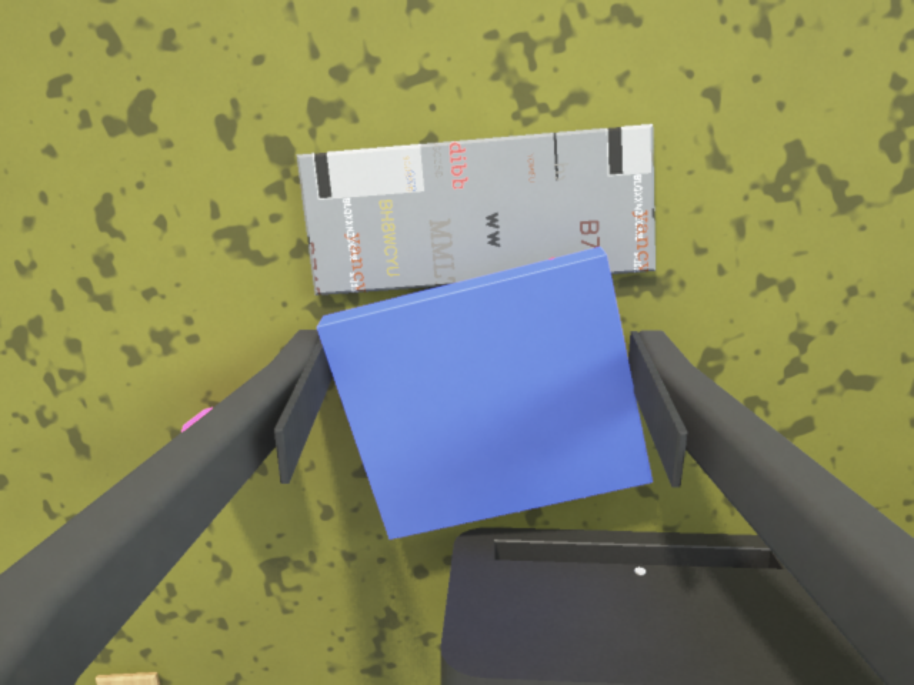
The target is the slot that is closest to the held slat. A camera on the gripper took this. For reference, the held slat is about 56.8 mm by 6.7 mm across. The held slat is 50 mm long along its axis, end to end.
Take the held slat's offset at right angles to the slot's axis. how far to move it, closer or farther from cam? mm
closer, 3.7 mm
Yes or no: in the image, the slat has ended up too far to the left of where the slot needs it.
Yes
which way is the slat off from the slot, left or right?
left
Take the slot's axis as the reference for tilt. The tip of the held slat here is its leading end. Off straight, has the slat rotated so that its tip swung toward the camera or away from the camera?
Away from the camera
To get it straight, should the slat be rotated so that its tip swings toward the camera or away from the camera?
Toward the camera
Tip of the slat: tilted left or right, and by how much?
Right by 14°
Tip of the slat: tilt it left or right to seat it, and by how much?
Left by 14°
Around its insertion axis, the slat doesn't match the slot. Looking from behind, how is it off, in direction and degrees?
Counter-clockwise by 2°
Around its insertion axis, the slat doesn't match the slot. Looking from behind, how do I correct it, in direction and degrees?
Clockwise by 2°
